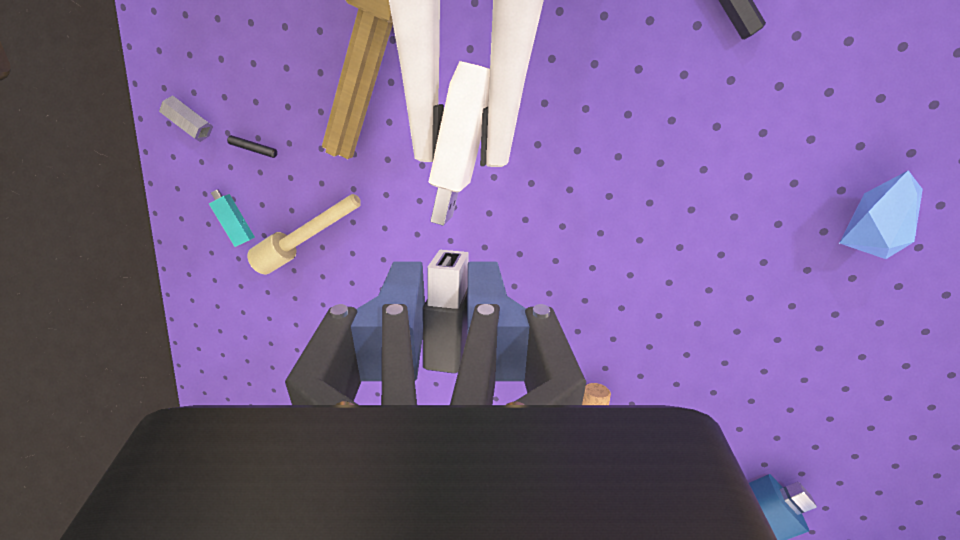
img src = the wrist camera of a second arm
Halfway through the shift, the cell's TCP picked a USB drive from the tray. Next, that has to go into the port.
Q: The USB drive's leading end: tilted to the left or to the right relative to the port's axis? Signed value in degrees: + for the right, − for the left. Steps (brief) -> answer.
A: Leading end at [441, 219]
30 mm back along its center line: [463, 125]
If it were straight, that would be at [443, 122]
The difference has a component of 20.1 px to the right
At about 3.36 px/mm, that's 20.1 / 3.36 = 6.0 mm
Its tail end leans asin(6.0 / 30) = 12° that way, so its leading end points to the left
=> -12

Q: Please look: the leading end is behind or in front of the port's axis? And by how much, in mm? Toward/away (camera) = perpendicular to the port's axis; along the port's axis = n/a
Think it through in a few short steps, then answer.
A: Leading end at [441, 219], port at [448, 259]
Gap along the axis ≈ 12.4 mm
Pushed straight in, it lands at [441, 255]
Its miss has a component of 3.5 px away from the viewer
Scale that way ≈ 1.05 px/mm
Offset = 3.5 / 1.05 = 3.3 mm
=> 3.3 mm behind

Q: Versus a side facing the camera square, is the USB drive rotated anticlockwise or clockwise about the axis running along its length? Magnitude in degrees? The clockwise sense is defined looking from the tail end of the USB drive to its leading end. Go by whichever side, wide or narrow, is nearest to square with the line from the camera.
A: 11° clockwise

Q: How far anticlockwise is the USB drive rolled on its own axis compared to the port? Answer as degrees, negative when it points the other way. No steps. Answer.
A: -2
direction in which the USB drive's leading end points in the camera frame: [-0.24, 0.89, 0.39]
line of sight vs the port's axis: 70°
